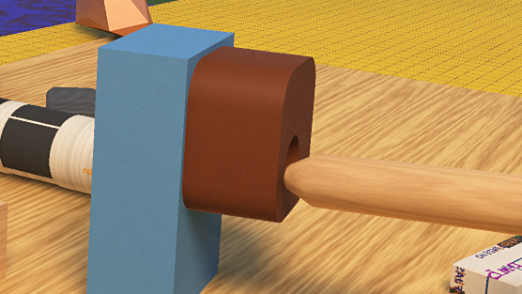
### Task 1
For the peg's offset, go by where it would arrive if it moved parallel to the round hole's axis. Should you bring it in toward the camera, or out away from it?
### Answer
Out away from it

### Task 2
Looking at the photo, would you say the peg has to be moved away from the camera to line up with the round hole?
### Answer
Yes

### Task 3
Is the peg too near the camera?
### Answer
Yes

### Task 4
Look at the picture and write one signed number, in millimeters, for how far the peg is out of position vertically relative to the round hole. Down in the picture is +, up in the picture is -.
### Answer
+3.0 mm

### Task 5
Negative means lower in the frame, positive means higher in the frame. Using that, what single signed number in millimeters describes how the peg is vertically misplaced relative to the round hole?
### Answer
-3.0 mm

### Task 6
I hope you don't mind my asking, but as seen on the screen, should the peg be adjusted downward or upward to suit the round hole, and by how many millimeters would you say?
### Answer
Upward, 3.0 mm

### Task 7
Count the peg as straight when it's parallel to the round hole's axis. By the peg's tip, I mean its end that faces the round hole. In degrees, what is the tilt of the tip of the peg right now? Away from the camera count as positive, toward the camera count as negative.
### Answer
+22°
